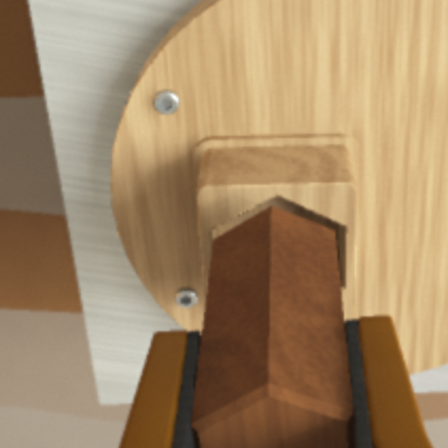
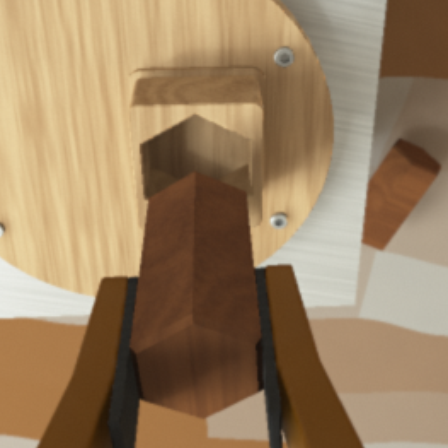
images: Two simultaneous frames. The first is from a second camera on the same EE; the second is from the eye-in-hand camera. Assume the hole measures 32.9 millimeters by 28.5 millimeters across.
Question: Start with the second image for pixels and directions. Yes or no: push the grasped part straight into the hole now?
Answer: No. Roll the grasped part 3° clockwise, as seen from its back end. Shift the grasped part 7 mm towards the camera. Then guide it straight in.
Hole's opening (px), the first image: (279, 260)
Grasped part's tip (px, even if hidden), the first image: (277, 260)
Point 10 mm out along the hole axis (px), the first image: (279, 288)
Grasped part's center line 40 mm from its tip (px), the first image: (276, 407)
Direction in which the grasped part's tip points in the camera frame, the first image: [-0.05, -0.46, 0.88]
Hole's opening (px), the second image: (198, 170)
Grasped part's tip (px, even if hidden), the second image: (199, 215)
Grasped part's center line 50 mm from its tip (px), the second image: (198, 373)
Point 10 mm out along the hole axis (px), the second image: (197, 191)
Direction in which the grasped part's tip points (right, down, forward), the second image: [-0.05, -0.46, 0.88]
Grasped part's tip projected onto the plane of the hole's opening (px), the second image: (199, 193)
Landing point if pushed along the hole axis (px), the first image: (277, 232)
